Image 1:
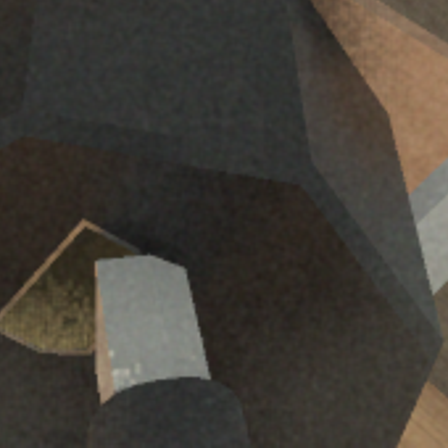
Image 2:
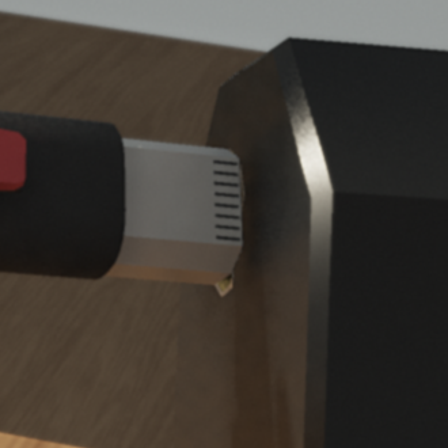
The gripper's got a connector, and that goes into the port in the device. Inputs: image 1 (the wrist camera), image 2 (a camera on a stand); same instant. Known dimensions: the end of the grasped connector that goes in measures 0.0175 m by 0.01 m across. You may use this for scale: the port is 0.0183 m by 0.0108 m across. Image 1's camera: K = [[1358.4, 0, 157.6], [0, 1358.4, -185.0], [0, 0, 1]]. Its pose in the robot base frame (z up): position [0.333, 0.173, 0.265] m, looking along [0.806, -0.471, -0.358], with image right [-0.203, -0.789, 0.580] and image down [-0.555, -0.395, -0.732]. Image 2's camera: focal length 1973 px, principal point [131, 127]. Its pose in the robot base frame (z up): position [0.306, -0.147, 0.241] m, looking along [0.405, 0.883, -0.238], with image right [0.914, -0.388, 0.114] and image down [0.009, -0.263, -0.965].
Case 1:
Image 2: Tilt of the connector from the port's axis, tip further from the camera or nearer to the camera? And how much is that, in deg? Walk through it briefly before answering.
Tip at [228, 212]
20 mm back along its center line: [87, 199]
If it were straight, that would be at [82, 203]
The difference has a component of 3.5 px nearer to the camera
At about 1.17 px/mm, that's 3.5 / 1.17 = 3.0 mm
Its rear end leans asin(3.0 / 20) = 9° that way, so its tip points further from the camera
Answer: further, 9°
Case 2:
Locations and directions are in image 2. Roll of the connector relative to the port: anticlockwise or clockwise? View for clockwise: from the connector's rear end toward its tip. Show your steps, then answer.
Across its tip, its midline runs from [225, 151] to [230, 275]
Matched to the port, that would run from [240, 150] to [215, 274]
So it's rolled about 35° anticlockwise
Answer: anticlockwise
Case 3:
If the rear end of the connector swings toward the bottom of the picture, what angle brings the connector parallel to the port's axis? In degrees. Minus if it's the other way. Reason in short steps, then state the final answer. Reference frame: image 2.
Tip at [228, 212]
20 mm back along its center line: [87, 199]
If it were straight, that would be at [82, 203]
The difference has a component of 3.6 px toward the top of the picture
At about 7.54 px/mm, that's 3.6 / 7.54 = 0.5 mm
Its rear end leans asin(0.5 / 20) = 1° that way, so its tip points toward the bottom of the picture
Answer: 1
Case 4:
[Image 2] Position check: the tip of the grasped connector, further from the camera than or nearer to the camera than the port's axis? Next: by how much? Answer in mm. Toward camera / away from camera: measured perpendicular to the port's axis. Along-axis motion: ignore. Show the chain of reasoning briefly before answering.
Image 2: tip at [228, 212], port at [229, 227]
Image 1: tip at [139, 311], port at [79, 296]
Let g be the gap along the axis, d the offset away from image 2's camera, and s the offset downward in image 2
s ≈ -1.9 mm
In image 2 it looks 0.3 mm out along the axis: 0.97 g + 0.23 d = 0.3
In image 1 it looks 6.9 mm across the axis (right is positive): -0.97 d - 0.26 s = 6.9
Solving: g = 1.9 mm, d = -6.6 mm
Answer: nearer, 6.6 mm
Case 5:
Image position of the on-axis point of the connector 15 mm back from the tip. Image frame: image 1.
[160, 425]
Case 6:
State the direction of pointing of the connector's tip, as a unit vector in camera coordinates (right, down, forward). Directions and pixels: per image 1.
[-0.15, -0.46, 0.87]
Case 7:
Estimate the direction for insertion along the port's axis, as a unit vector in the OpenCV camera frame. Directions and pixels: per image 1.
[0.00, -0.44, 0.90]
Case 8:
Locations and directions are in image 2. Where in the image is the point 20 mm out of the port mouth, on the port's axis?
[87, 217]
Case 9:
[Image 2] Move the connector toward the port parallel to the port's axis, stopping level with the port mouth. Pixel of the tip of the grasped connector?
[241, 213]
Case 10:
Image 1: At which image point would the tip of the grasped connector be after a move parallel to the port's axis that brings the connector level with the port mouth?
[140, 298]
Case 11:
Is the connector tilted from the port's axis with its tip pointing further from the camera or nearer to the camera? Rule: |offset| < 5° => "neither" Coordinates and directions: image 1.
neither
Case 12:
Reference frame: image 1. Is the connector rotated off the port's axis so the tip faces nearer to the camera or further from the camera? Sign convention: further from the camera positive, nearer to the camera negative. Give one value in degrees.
-1
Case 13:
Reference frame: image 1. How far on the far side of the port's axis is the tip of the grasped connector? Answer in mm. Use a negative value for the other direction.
0.0
